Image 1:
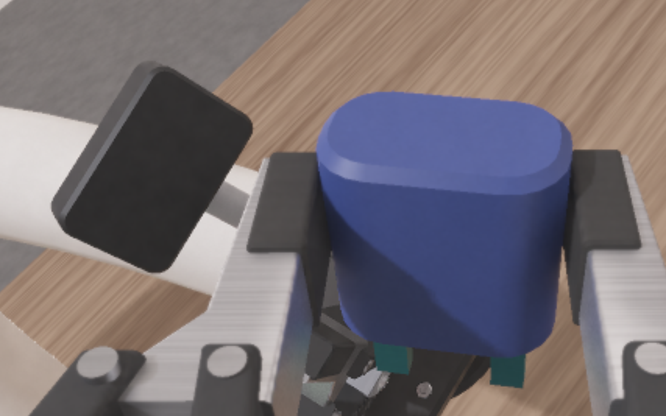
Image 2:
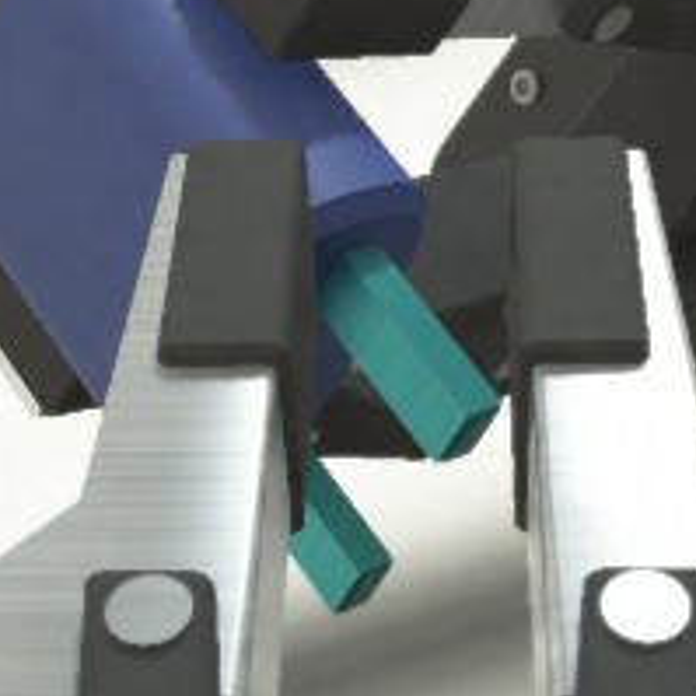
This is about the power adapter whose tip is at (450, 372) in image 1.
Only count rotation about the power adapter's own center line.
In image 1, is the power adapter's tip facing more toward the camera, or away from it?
Away
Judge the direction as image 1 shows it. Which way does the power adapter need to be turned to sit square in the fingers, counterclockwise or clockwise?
Counterclockwise
